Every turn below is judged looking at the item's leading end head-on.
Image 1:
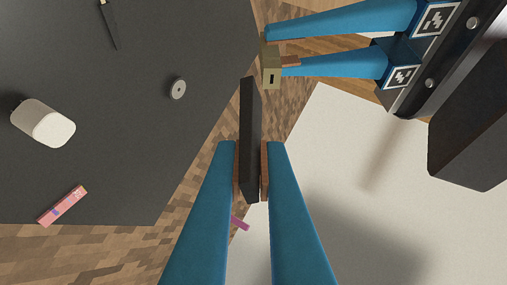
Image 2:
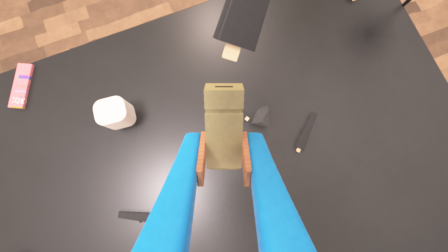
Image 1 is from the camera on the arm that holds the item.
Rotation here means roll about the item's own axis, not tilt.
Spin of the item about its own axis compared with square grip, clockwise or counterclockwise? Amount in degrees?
18° clockwise

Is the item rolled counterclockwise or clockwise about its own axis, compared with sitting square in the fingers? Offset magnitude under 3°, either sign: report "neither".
Clockwise
